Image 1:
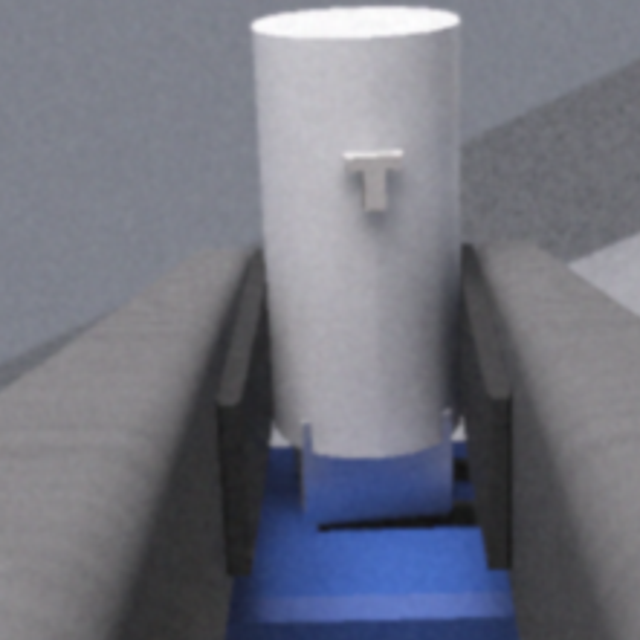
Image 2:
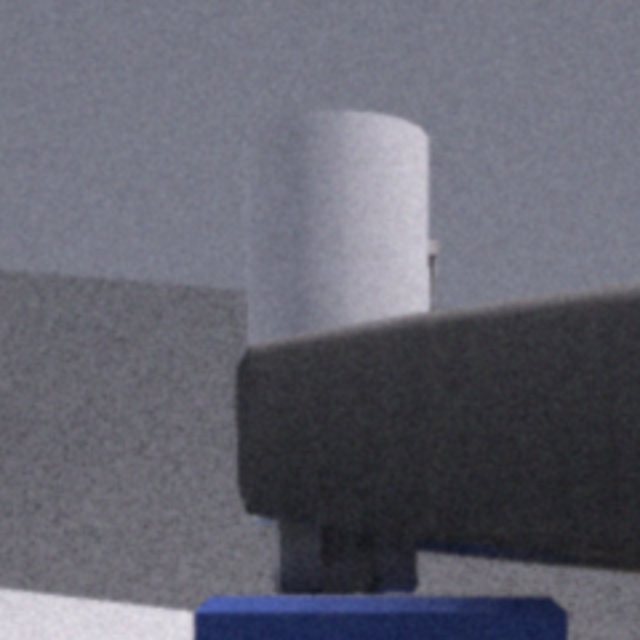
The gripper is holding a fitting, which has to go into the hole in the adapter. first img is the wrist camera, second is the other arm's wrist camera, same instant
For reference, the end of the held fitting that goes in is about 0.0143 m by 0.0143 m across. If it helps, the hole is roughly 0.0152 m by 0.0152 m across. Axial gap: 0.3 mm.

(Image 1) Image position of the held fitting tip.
[369, 489]

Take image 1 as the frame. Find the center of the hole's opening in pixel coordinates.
[397, 493]

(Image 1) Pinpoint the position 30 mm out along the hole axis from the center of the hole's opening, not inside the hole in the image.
[388, 208]

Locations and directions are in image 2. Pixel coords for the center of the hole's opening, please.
[348, 596]

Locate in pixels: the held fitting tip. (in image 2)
[343, 593]

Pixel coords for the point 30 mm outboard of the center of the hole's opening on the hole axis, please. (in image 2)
[347, 319]

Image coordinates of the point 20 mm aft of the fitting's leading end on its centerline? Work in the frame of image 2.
[340, 407]

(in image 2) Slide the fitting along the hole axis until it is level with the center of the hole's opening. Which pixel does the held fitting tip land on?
[343, 596]

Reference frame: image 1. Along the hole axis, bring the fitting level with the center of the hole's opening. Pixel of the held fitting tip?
[369, 491]

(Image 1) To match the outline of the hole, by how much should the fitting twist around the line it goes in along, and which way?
Clockwise, 7.6°.

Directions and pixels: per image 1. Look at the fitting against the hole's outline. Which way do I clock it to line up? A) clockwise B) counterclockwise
A

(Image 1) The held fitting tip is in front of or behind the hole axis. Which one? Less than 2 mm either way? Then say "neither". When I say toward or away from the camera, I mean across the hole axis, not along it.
neither

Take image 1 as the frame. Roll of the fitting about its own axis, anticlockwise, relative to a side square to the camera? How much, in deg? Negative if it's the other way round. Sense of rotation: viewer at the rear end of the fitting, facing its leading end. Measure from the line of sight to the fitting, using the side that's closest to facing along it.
7.2

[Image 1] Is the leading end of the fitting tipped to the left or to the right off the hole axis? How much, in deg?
0.4 degrees left

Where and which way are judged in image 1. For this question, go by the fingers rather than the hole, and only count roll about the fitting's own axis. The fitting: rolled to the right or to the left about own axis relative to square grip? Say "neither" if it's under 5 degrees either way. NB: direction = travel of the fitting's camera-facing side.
Right

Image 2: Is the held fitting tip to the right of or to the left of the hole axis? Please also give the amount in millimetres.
1 mm left
